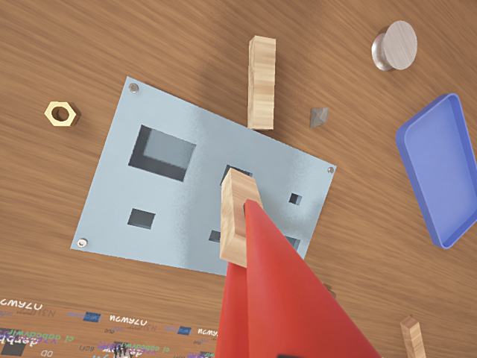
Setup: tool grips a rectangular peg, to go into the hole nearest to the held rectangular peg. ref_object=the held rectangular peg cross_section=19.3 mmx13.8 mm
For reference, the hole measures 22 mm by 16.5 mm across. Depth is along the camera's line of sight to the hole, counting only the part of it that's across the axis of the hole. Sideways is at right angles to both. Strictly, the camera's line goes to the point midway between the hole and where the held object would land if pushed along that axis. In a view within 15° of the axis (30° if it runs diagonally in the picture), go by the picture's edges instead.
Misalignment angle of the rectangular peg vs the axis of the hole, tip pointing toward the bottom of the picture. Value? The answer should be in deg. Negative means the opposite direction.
-20
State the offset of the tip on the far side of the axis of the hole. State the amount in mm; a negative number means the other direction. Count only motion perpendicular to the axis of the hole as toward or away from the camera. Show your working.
Tip at [238, 181], hole at [236, 179]
Gap along the axis ≈ 9.9 mm
Pushed straight in, it lands at [233, 179]
Its miss has a component of 2.5 px nearer to the camera
Scale that way ≈ 1.25 px/mm
Offset = 2.5 / 1.25 = 2.0 mm
Final answer: -2.0
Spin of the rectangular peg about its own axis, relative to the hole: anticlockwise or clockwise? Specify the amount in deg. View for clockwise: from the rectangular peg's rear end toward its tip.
5° clockwise
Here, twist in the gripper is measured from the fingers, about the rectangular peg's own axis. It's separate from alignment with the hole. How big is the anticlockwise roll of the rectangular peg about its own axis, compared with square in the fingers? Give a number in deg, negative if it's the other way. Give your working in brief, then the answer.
Across its tip, its midline runs from [226, 175] to [249, 186]
Square in the fingers, that would run from [225, 177] to [250, 184]
So it's rolled about 9° clockwise
Final answer: -9
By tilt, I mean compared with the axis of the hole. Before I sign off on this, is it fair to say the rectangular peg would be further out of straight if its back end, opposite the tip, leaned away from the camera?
No
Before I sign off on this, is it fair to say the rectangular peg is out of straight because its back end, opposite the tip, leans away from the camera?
No
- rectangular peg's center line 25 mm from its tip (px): [240, 197]
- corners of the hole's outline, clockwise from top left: [227, 164], [252, 173], [245, 193], [219, 185]
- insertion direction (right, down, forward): [-0.32, -0.13, 0.94]
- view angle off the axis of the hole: 20°
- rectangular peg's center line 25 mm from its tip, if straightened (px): [251, 186]
